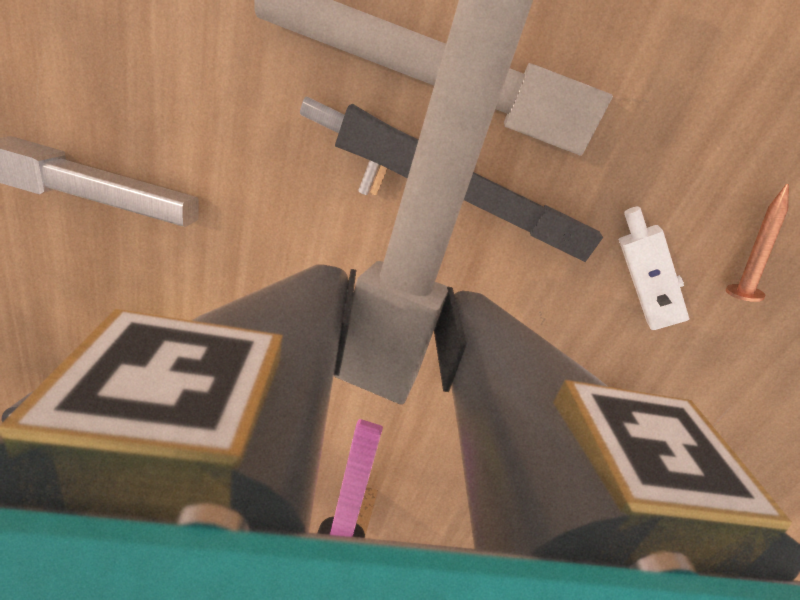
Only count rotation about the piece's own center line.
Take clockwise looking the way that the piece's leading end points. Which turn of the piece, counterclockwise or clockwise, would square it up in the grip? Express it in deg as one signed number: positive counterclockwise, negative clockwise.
18.6
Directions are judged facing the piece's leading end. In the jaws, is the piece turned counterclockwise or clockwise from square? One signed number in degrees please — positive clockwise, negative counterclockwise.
-18.6
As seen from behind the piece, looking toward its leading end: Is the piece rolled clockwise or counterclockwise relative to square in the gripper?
Clockwise
